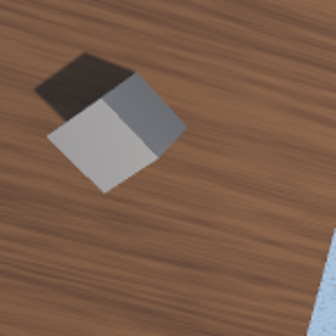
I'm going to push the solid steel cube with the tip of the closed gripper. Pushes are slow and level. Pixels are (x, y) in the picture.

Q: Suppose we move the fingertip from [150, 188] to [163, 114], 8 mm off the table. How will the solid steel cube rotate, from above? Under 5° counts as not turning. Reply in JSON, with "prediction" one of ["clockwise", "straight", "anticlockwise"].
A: {"prediction": "anticlockwise"}
